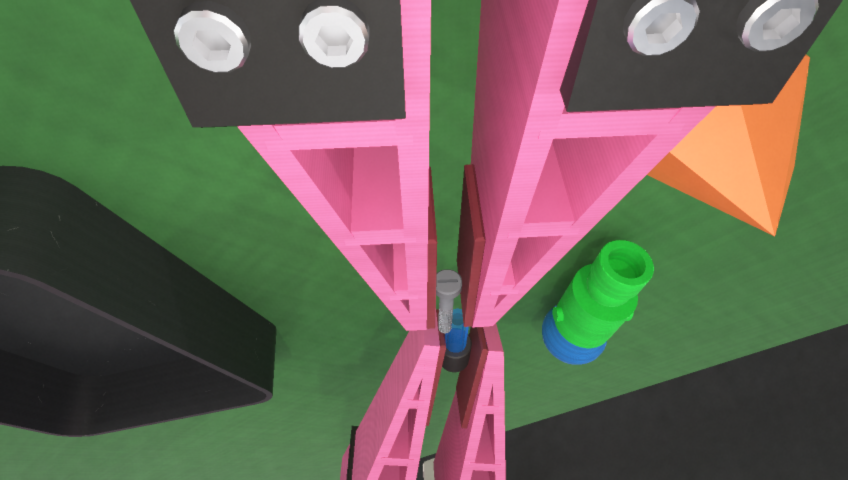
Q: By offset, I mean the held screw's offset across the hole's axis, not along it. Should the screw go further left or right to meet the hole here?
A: right

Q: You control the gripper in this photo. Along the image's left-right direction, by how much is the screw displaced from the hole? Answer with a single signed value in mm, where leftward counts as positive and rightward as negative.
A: +2.8 mm

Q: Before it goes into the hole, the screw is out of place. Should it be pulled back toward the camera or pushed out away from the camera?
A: Pushed out
